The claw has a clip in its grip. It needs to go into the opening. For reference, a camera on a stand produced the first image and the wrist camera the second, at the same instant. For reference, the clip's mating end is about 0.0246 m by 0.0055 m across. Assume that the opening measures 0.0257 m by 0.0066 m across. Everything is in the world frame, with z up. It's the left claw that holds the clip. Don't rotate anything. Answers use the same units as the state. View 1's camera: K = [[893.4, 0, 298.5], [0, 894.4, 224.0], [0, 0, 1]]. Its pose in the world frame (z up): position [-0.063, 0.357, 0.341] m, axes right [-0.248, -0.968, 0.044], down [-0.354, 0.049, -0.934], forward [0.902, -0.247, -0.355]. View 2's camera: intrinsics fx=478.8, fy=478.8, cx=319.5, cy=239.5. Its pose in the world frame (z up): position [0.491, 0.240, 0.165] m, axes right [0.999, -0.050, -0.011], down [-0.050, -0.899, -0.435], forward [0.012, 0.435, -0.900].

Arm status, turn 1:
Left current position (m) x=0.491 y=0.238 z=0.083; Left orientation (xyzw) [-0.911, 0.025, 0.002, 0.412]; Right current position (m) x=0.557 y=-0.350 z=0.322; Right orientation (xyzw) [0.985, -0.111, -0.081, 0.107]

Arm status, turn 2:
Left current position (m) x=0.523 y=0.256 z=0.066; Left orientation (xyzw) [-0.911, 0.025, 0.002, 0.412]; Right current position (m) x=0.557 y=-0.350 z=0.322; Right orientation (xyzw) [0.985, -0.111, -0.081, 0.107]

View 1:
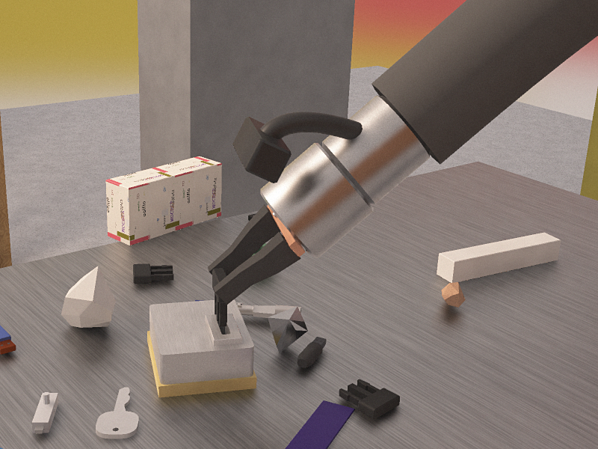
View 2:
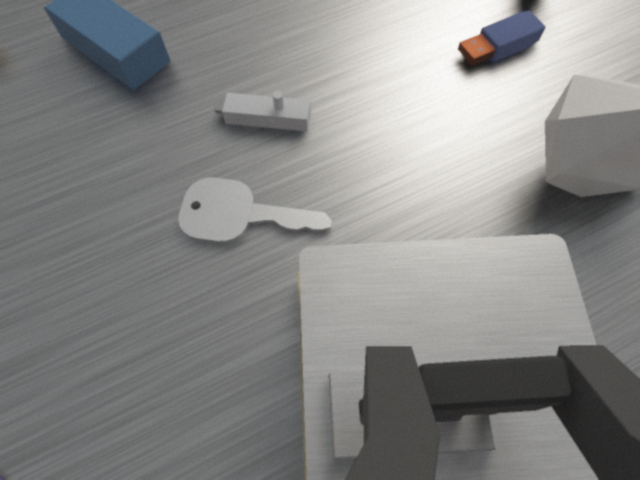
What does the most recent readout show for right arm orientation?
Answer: [0.985, -0.111, -0.081, 0.107]

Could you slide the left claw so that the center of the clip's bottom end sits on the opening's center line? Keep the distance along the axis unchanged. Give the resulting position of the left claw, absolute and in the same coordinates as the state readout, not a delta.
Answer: x=0.513 y=0.256 z=0.066
